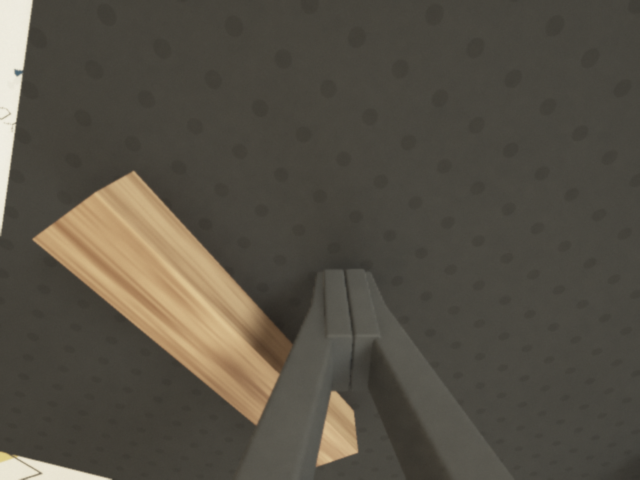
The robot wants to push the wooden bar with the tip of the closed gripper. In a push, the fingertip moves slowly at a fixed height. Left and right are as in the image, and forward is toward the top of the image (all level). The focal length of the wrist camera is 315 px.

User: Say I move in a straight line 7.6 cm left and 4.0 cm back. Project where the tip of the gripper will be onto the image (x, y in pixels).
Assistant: (171, 366)

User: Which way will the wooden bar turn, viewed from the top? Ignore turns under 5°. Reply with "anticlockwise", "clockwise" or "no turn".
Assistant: anticlockwise
